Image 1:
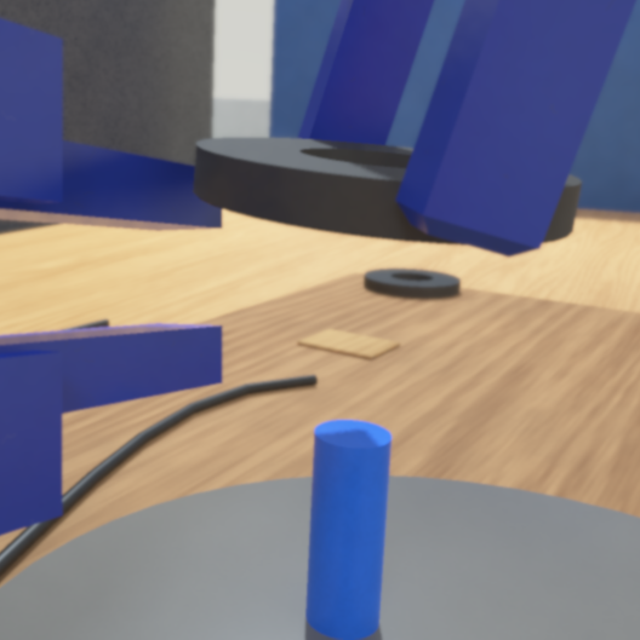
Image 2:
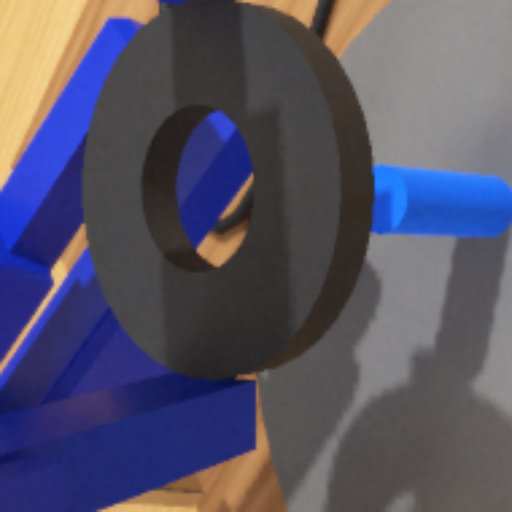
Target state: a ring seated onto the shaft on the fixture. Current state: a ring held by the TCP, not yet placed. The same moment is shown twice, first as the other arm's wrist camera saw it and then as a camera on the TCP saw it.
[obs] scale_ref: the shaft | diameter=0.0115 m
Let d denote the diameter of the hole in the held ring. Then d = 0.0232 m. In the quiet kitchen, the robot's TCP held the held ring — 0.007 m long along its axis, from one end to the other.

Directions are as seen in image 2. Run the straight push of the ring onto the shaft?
No. Swing the ring's back end 3° toward the top of the picture and 3° away from the viewer, pivoting on its leading end. Then slide it straight on.
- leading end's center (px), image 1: (375, 206)
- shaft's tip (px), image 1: (352, 433)
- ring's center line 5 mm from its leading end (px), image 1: (380, 171)
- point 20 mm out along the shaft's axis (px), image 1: (360, 303)
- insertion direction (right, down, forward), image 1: [-0.02, 0.98, 0.20]
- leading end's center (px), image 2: (230, 188)
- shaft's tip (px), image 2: (380, 199)
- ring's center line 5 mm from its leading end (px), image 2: (204, 188)
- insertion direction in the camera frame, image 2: [0.75, 0.05, 0.66]
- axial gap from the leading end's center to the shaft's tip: 34.2 mm
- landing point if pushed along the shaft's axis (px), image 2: (386, 199)
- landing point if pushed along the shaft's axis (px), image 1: (362, 433)
